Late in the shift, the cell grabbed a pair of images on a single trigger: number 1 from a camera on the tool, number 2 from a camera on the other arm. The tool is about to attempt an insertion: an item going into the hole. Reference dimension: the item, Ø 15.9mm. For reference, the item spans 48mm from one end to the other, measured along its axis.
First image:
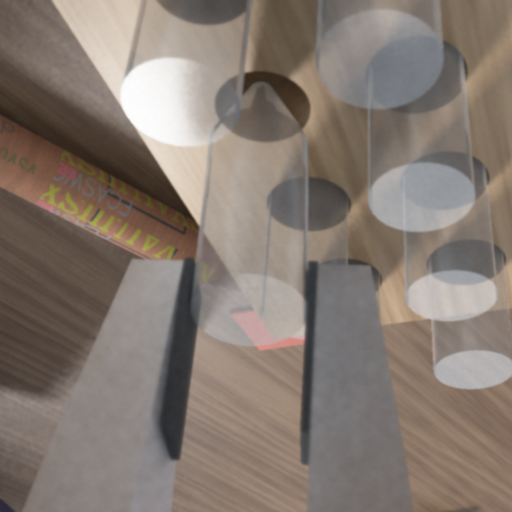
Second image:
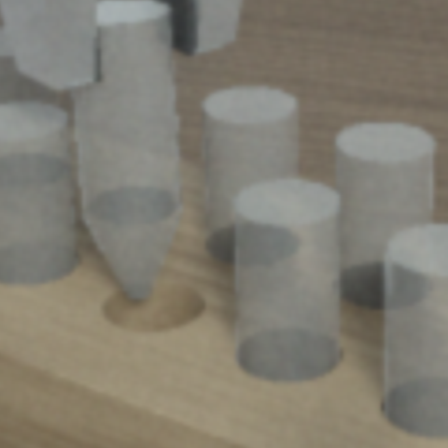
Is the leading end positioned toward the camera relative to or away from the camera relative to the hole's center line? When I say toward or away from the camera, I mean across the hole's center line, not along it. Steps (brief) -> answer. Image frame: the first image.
The first image: leading end at (261, 91), hole at (262, 108)
The second image: leading end at (139, 294), hole at (153, 306)
Let g be the gap along the axis, d the offset away from the first image's camera, and s the offset to the right in the first image
s ≈ -0.5 mm
In the first image it looks -2.7 mm out along the axis: 0.7 g + 0.72 d = -2.7
In the second image it looks 2.1 mm out along the axis: 0.87 g - 0.44 d + 0.21 s = 2.1
Solving: g = 0.4 mm, d = -4.2 mm
Answer: Toward
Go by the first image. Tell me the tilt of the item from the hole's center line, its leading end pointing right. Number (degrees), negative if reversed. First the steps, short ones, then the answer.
Leading end at (261, 91)
30 mm back along its center line: (254, 218)
If it were straight, that would be at (247, 230)
The difference has a component of 5.3 px right
At about 6.69 px/mm, that's 5.3 / 6.69 = 0.8 mm
Its rear end leans asin(0.8 / 30) = 2° that way, so its leading end points left
Answer: -2
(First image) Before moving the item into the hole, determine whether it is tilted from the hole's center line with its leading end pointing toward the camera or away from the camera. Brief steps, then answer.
If it were straight, the item would be seen about 43° from end-on
It's seen about 37° from end-on
Its rear end leans 43 - 37 = 6° toward the camera, so its leading end points away from the camera
Answer: Away
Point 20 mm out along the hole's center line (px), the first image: (254, 196)
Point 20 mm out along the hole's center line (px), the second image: (148, 195)
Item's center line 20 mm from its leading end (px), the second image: (130, 180)
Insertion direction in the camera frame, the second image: [-0.02, 0.90, 0.44]
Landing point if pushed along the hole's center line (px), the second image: (139, 296)
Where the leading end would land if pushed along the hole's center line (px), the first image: (261, 89)
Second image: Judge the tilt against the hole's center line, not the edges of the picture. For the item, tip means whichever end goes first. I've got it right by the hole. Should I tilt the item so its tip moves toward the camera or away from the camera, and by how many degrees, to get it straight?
Tip away from the camera, 6°
